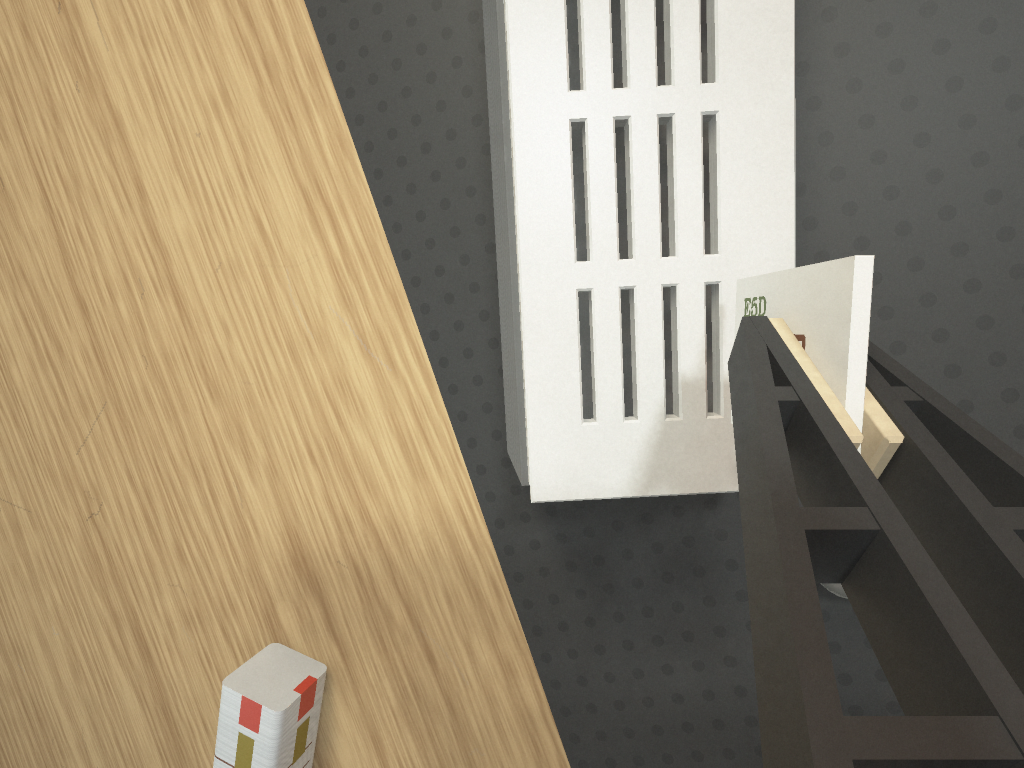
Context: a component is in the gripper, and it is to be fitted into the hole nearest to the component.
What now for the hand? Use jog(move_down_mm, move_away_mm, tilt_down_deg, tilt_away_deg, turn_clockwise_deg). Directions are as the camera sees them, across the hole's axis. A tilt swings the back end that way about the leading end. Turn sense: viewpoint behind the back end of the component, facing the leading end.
jog(0.2, -1.0, 0, 0, -3)

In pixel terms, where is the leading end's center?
[739, 352]

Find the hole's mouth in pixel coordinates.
[714, 350]

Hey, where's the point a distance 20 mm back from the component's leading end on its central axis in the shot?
[801, 359]

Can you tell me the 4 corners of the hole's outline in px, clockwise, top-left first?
[706, 284], [719, 283], [721, 415], [708, 416]

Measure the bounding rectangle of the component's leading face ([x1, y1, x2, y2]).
[730, 279, 748, 422]

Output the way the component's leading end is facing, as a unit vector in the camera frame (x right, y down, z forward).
[0.00, -0.11, 0.99]

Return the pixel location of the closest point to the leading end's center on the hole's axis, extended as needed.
[733, 353]

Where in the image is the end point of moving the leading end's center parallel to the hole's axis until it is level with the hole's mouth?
[719, 350]
